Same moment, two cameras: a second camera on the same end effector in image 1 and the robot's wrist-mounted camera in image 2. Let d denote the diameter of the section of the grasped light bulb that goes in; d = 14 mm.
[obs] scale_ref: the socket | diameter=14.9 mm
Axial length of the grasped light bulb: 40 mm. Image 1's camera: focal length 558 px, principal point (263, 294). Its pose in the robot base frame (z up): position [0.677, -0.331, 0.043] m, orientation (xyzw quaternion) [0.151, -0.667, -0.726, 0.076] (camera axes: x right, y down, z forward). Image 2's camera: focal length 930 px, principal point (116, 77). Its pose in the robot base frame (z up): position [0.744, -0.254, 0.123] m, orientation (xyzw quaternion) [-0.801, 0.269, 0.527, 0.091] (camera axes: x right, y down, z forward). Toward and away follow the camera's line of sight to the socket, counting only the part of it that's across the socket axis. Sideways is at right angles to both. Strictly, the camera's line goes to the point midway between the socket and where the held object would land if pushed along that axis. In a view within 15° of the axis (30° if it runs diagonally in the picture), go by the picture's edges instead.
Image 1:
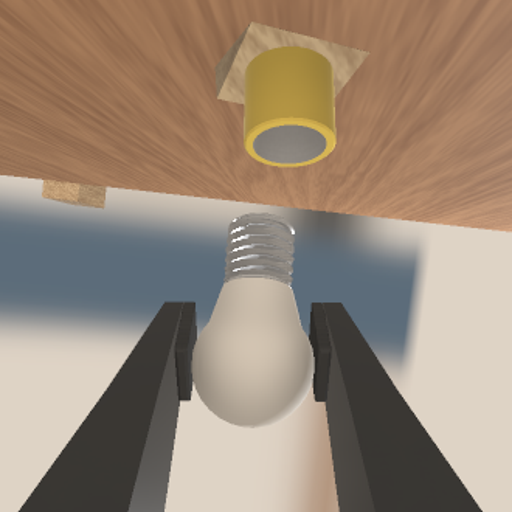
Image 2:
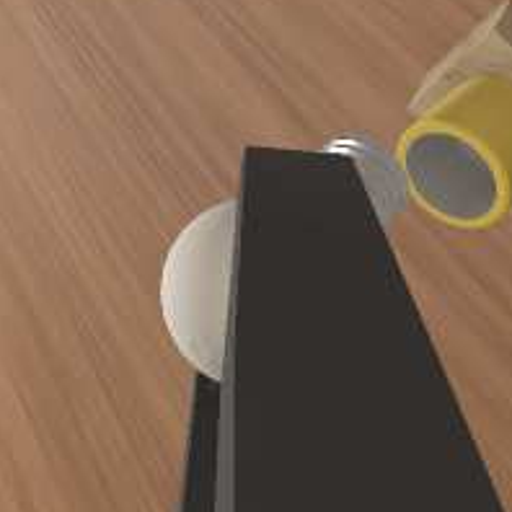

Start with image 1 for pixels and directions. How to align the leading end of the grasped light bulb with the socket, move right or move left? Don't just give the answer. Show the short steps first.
Leading end at (261, 228), socket at (289, 145)
Gap along the axis ≈ 15.3 mm
Pushed straight in, it lands at (261, 161)
Its miss has a component of 28.1 px left
Scale that way ≈ 4.82 px/mm
Offset = 28.1 / 4.82 = 5.8 mm
So: Right
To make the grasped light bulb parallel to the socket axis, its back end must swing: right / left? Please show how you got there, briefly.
Leading end at (261, 228)
30 mm back along its center line: (252, 371)
If it were straight, that would be at (261, 374)
The difference has a component of 7.9 px left
At about 5.29 px/mm, that's 7.9 / 5.29 = 1.5 mm
Its back end leans asin(1.5 / 30) = 3° that way, so its leading end points right
So: Right
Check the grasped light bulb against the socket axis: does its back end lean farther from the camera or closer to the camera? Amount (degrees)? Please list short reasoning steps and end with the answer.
If it were straight, the grasped light bulb would be seen about 68° from end-on
It's seen about 62° from end-on
Its back end leans 68 - 62 = 6° closer to the camera, so its leading end points farther from the camera
So: 6° closer
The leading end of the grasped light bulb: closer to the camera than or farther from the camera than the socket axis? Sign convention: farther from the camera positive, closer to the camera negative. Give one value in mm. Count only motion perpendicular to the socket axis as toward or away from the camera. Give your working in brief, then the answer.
Image 1: leading end at (261, 228), socket at (289, 145)
Image 2: leading end at (365, 174), socket at (449, 176)
Let g be the gap along the axis, d the offset away from image 1's camera, and s the offset to the right in image 1
s ≈ -5.8 mm
In image 1 it looks 16.3 mm out along the axis: 0.86 g + 0.51 d + 0.01 s = 16.3
In image 2 it looks -7.8 mm across the axis (down is positive): -0.96 d + 0.29 s = -7.8
Solving: g = 15.2 mm, d = 6.4 mm
So: 6.4
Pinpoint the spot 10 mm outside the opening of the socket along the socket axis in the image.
(290, 190)
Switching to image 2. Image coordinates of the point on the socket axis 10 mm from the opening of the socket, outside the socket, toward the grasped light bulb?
(413, 209)
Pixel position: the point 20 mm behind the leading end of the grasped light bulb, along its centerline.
(292, 252)
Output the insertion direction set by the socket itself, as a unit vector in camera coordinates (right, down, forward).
[0.72, -0.42, 0.55]
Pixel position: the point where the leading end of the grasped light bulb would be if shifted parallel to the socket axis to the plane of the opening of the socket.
(423, 126)
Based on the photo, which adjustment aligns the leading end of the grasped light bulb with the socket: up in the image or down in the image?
Down
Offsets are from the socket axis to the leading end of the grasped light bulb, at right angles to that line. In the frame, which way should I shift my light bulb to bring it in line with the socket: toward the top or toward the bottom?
bottom
